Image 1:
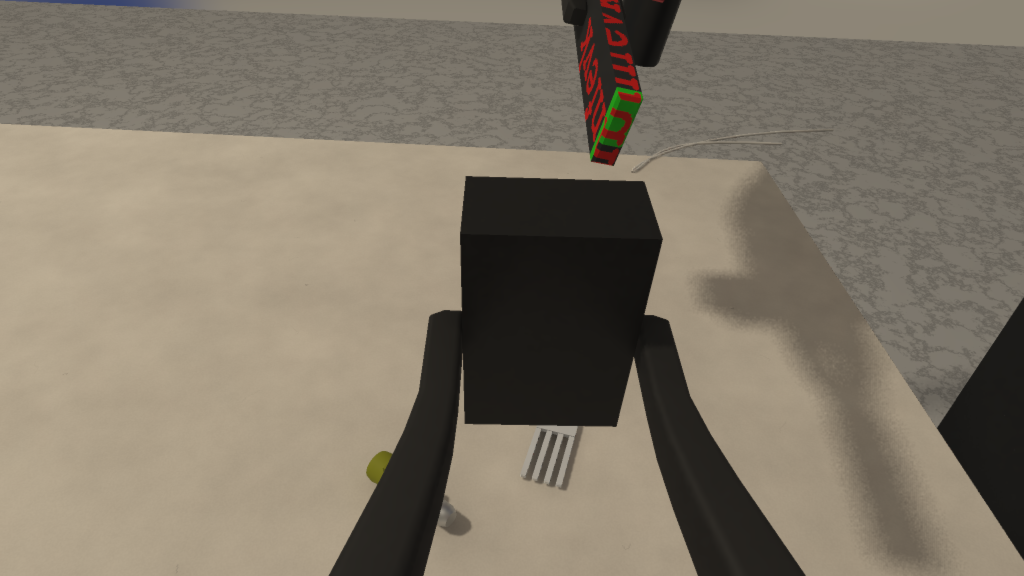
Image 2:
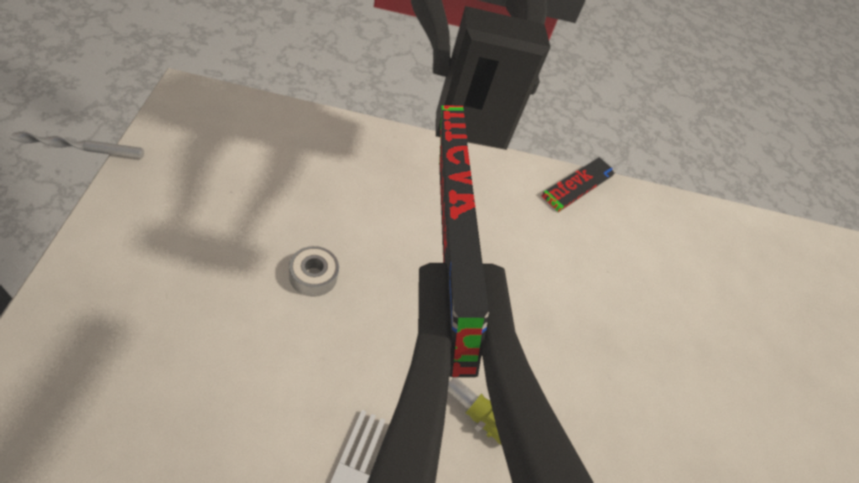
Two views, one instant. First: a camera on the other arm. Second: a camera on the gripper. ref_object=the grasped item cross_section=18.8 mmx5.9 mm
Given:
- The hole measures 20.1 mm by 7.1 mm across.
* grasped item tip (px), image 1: [616, 133]
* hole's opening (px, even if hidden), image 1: [571, 255]
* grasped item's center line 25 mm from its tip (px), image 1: [605, 75]
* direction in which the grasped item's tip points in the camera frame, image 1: [-0.01, 0.76, -0.65]
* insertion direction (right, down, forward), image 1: [0.01, 0.66, -0.75]
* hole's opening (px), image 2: [480, 84]
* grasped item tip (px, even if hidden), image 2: [450, 134]
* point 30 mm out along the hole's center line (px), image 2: [485, 137]
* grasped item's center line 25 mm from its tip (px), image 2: [454, 183]
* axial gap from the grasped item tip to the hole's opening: 38.9 mm
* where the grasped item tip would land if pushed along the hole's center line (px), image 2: [449, 63]
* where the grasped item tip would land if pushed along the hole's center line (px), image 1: [644, 234]

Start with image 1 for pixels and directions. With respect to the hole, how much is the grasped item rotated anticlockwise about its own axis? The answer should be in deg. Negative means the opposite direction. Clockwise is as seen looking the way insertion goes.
11

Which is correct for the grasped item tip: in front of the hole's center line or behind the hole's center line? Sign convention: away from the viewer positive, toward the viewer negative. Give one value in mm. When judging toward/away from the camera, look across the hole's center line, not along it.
-1.2

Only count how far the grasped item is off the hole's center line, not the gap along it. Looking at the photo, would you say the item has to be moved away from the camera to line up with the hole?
Yes

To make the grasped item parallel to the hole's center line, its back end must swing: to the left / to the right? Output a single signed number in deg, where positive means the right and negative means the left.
-3

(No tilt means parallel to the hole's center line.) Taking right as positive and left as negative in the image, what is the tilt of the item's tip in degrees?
-3°

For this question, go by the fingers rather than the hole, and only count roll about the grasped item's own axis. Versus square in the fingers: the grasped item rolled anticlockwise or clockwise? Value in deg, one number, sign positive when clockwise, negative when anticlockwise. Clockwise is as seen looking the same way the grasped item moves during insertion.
0

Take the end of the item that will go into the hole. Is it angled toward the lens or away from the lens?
Away from the lens

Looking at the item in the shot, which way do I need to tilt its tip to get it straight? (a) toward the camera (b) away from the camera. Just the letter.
a

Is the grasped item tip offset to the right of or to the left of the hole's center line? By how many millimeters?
13.7 mm right

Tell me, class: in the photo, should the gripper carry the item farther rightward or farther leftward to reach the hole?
It should carry it farther leftward.
